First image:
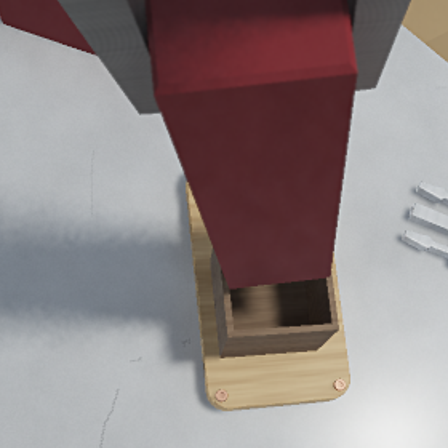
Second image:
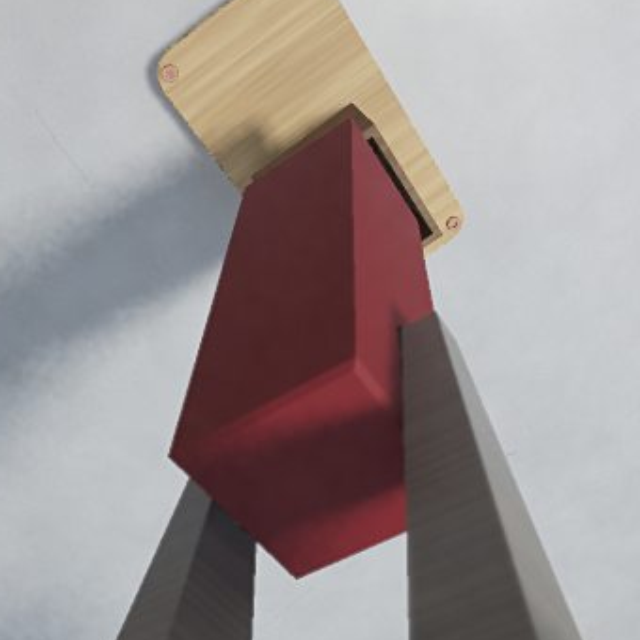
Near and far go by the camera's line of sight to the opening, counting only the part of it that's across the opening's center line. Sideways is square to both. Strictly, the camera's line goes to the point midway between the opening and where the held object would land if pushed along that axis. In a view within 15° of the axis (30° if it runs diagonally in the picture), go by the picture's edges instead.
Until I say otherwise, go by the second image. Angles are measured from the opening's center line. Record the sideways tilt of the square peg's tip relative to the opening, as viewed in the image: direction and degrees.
Right, 11.8°

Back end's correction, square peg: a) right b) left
a

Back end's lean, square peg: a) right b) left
b

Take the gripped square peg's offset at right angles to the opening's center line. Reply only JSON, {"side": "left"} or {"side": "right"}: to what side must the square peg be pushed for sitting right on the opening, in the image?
{"side": "right"}

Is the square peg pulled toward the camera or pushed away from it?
pulled
